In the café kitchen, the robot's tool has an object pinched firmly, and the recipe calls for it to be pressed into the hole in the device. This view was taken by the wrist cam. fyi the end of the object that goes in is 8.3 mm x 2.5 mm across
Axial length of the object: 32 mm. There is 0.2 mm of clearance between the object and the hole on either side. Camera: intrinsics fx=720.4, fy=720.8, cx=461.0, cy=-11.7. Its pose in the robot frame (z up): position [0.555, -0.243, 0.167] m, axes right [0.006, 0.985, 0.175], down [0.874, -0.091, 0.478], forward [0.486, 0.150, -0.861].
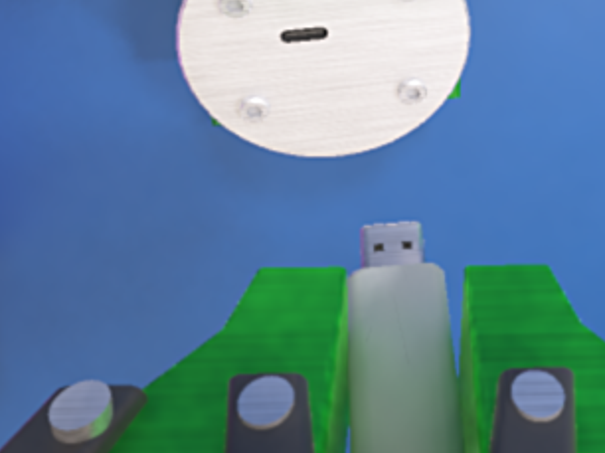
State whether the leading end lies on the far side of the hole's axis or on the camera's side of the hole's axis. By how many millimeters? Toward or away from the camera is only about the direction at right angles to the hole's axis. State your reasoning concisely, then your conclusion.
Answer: Leading end at [390, 227], hole at [304, 34]
Gap along the axis ≈ 43.6 mm
Pushed straight in, it lands at [369, 47]
Its miss has a component of 16.3 px away from the camera
Scale that way ≈ 4.63 px/mm
Offset = 16.3 / 4.63 = 3.5 mm
So: Far side, 3.5 mm
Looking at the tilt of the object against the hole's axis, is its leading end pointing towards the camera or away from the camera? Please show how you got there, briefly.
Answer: If it were straight, the object would be seen about 47° from end-on
It's seen about 62° from end-on
Its back end leans 62 - 47 = 15° away from the camera, so its leading end points towards the camera
So: Towards
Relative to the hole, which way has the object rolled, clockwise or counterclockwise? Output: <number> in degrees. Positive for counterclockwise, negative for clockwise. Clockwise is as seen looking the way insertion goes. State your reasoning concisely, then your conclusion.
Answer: Across its leading end, its midline runs from [359, 229] to [421, 225]
Matched to the hole, that would run from [359, 230] to [421, 223]
So it's rolled about 4° clockwise
So: -4
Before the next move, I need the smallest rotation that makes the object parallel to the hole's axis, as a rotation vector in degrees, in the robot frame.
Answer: [-2, -15, 0]
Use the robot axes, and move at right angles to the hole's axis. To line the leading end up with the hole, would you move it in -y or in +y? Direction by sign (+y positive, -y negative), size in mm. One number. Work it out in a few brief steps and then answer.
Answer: Move right ≈ -11.6 mm, along [0.05, 1.00, 0.00]
Move away from the camera ≈ -3.5 mm, along [1.00, -0.05, 0.00]
y: -11.6 × 1.0 + -3.5 × -0.05 = -11.4 mm
So: -11.4
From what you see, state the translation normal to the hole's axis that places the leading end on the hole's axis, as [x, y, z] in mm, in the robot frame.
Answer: [-4.1, -11.4, 0.0]
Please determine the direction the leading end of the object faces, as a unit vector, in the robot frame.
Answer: [-0.25, 0.03, -0.97]
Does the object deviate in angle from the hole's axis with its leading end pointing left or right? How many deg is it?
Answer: Right, 1 degree
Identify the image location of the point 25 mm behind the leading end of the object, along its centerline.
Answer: [407, 441]
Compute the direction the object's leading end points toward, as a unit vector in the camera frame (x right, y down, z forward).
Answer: [-0.14, -0.69, 0.71]
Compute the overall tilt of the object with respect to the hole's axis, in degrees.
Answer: 15 degrees
